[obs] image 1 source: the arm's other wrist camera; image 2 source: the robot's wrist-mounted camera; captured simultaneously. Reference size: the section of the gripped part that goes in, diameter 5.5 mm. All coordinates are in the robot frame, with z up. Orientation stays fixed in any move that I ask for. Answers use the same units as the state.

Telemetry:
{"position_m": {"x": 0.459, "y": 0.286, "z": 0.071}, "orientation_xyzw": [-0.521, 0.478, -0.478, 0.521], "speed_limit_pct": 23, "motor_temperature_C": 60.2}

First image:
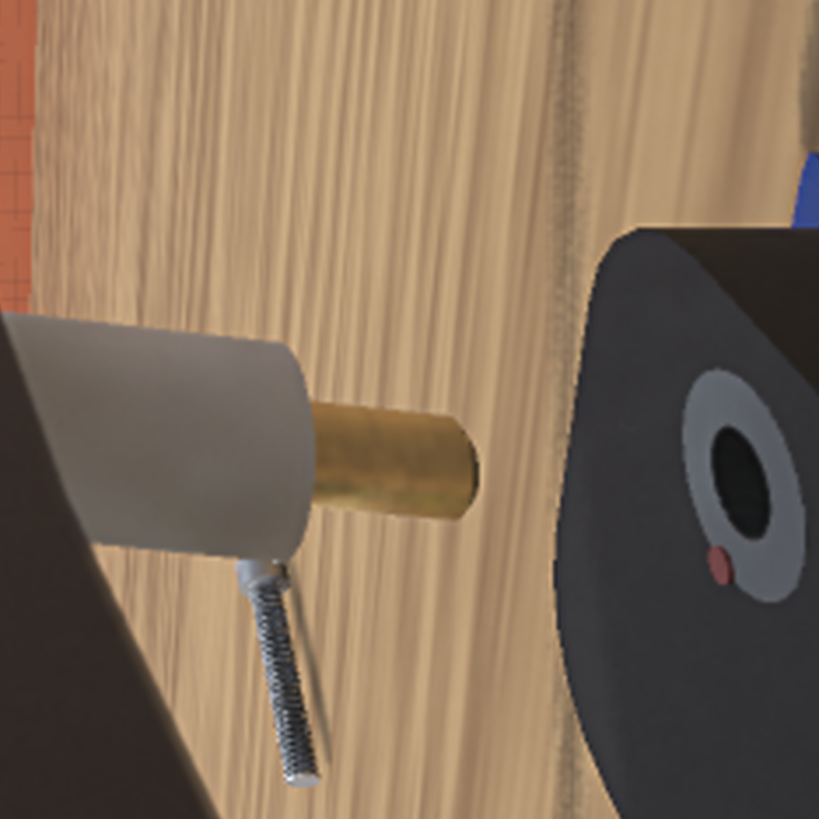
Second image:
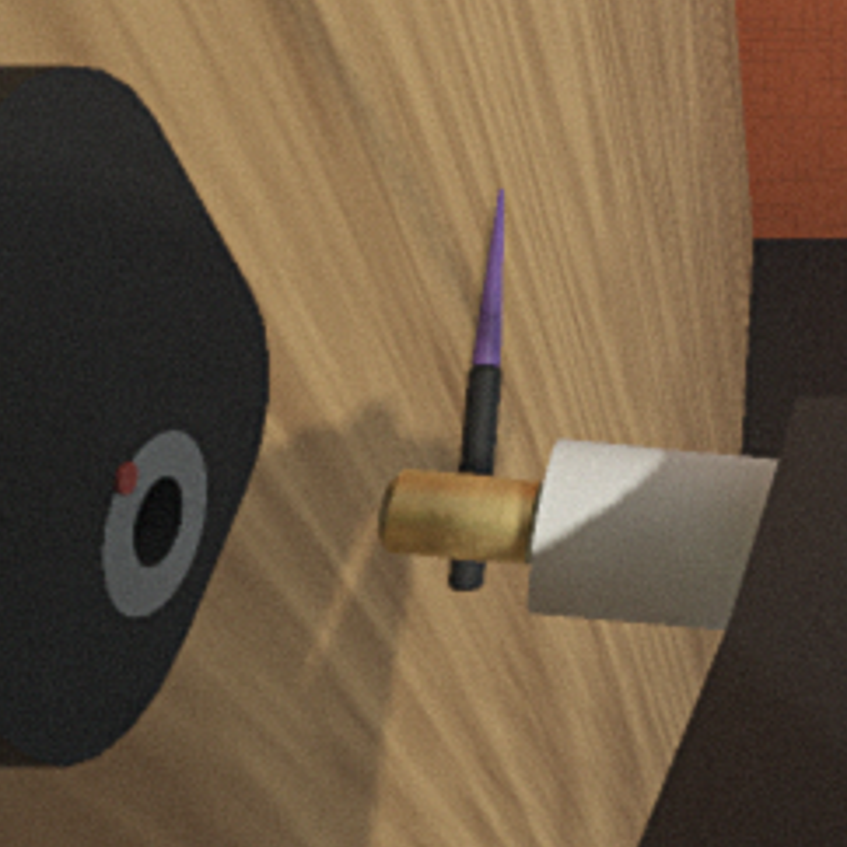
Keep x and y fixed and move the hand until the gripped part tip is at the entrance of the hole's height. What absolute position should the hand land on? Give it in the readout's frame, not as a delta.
{"x": 0.459, "y": 0.286, "z": 0.056}
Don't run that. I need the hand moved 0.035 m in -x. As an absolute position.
{"x": 0.424, "y": 0.286, "z": 0.071}
